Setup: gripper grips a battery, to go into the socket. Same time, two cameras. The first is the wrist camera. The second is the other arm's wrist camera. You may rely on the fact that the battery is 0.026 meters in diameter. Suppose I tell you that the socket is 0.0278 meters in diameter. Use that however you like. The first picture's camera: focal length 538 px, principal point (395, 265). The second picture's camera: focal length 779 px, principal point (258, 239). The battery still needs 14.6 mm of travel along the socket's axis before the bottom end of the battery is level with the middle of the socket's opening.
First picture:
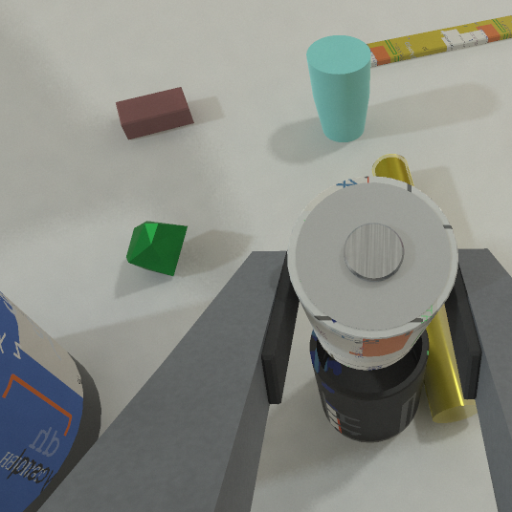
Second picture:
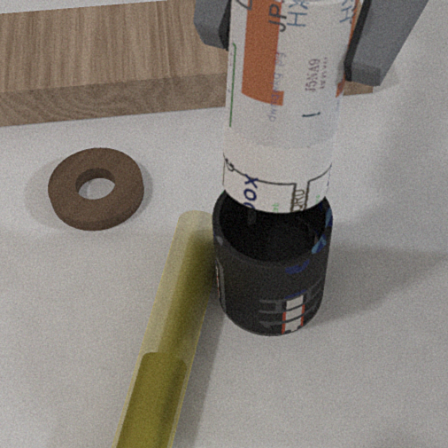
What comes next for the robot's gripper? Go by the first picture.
Tilt the battery's back end 18° away from the camera, pivoting on its lower end. Then slide it straight in.
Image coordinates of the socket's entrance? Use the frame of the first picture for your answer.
(369, 342)
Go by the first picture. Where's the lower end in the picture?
(367, 315)
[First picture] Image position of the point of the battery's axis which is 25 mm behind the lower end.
(370, 291)
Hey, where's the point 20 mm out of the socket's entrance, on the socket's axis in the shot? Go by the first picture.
(368, 304)
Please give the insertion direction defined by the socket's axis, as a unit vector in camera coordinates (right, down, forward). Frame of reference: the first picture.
[-0.03, 0.56, 0.83]
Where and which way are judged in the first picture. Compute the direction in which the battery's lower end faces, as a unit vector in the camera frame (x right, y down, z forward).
[-0.07, 0.28, 0.96]
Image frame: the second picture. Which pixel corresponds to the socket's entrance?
(272, 216)
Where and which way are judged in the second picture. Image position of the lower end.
(274, 181)
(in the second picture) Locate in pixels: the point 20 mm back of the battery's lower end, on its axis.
(282, 108)
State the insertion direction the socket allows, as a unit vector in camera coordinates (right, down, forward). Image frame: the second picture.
[0.00, 0.56, 0.83]
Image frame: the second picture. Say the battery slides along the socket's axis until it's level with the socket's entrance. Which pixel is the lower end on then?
(273, 217)
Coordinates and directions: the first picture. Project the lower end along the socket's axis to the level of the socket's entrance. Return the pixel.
(368, 342)
